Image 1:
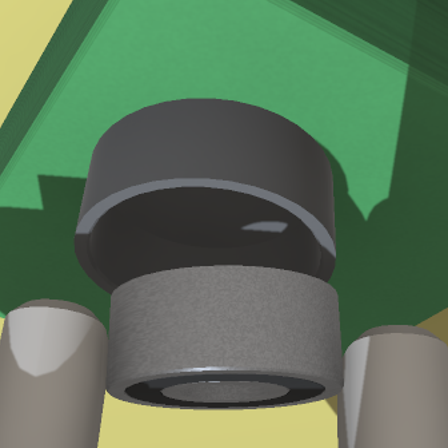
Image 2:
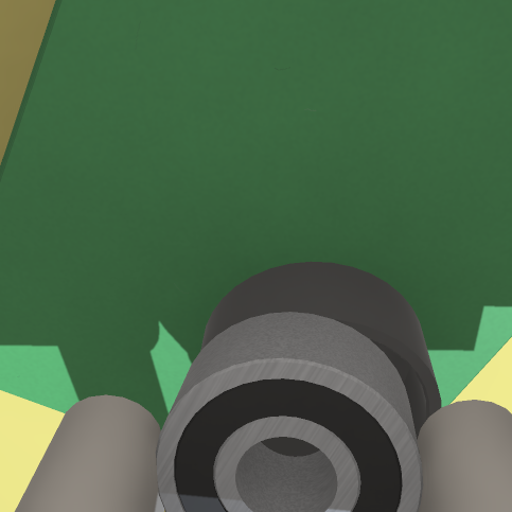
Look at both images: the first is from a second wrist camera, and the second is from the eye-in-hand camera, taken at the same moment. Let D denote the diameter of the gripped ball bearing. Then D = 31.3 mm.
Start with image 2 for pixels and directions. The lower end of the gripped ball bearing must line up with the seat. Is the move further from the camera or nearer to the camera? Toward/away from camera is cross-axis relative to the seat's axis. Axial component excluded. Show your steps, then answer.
Image 2: leading end at (293, 418), seat at (315, 417)
Image 1: leading end at (224, 301), seat at (204, 259)
Let g be the gap along the axis, d the offset away from image 2's camera, and s the offset to the right in image 2
s ≈ -3.0 mm
In image 2 it looks 0.1 mm out along the axis: 0.74 g + 0.68 d + 0.01 s = 0.1
In image 1 it looks 5.5 mm out along the axis: 0.84 g - 0.53 d + 0.02 s = 5.5
Solving: g = 4.0 mm, d = -4.2 mm
So: further
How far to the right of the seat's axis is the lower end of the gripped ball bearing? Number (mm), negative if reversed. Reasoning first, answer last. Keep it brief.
Leading end at (293, 418), seat at (315, 417)
Gap along the axis ≈ 4.0 mm
Pushed straight in, it lands at (293, 396)
Its miss has a component of 21.4 px to the left
Scale that way ≈ 7.04 px/mm
Offset = 21.4 / 7.04 = 3.0 mm
So: -3.0
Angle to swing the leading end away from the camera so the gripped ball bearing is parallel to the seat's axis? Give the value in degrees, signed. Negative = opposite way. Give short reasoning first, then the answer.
Leading end at (293, 418)
10 mm back along its center line: (287, 467)
If it were straight, that would be at (293, 483)
The difference has a component of 13.2 px nearer to the camera
At about 5.6 px/mm, that's 13.2 / 5.6 = 2.4 mm
Its rear end leans asin(2.4 / 10) = 14° that way, so its leading end points further from the camera
So: -14
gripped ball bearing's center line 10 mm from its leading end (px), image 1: (225, 374)
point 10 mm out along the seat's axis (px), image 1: (199, 325)
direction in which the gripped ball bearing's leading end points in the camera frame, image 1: [-0.01, -0.91, 0.42]
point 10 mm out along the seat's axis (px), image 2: (317, 477)
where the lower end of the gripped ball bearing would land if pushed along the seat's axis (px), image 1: (226, 276)
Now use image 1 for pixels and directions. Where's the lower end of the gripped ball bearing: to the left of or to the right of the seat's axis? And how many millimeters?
3.1 mm right
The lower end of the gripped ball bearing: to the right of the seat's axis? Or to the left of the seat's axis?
right
